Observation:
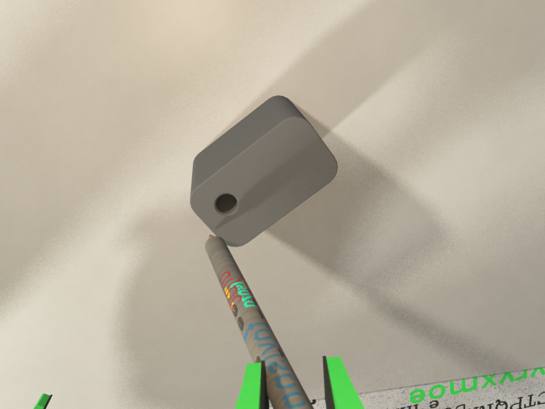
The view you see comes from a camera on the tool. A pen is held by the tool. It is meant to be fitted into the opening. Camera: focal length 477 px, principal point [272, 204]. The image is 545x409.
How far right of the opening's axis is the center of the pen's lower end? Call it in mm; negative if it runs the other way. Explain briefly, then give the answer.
Leading end at [210, 235], opening at [226, 204]
Gap along the axis ≈ 2.0 mm
Pushed straight in, it lands at [210, 233]
Its miss has a component of 18.2 px left
Scale that way ≈ 2.42 px/mm
Offset = 18.2 / 2.42 = 7.5 mm
=> -7.5
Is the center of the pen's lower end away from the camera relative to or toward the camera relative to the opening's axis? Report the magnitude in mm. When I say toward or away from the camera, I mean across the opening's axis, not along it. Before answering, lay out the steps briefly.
Leading end at [210, 235], opening at [226, 204]
Gap along the axis ≈ 2.0 mm
Pushed straight in, it lands at [210, 233]
Its miss has a component of 27.9 px away from the camera
Scale that way ≈ 2.19 px/mm
Offset = 27.9 / 2.19 = 12.7 mm
=> away, 12.7 mm
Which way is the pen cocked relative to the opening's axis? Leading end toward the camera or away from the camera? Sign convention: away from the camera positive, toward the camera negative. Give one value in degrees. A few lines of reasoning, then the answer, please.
Leading end at [210, 235]
50 mm back along its center line: [238, 294]
If it were straight, that would be at [211, 304]
The difference has a component of 6.4 px toward the camera
At about 2.63 px/mm, that's 6.4 / 2.63 = 2.4 mm
Its tail end leans asin(2.4 / 50) = 3° that way, so its leading end points away from the camera
=> 3
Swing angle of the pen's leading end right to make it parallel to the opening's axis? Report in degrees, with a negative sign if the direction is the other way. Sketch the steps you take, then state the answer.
Leading end at [210, 235]
50 mm back along its center line: [238, 294]
If it were straight, that would be at [211, 304]
The difference has a component of 27.6 px right
At about 3.13 px/mm, that's 27.6 / 3.13 = 8.8 mm
Its tail end leans asin(8.8 / 50) = 10° that way, so its leading end points left
=> 10
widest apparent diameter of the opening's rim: 22 px
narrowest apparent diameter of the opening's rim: 20 px
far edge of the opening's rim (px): [227, 214]
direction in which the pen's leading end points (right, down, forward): [-0.30, -0.32, 0.90]
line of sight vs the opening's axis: 23°
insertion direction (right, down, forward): [-0.13, -0.38, 0.91]
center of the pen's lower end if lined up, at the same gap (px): [227, 206]
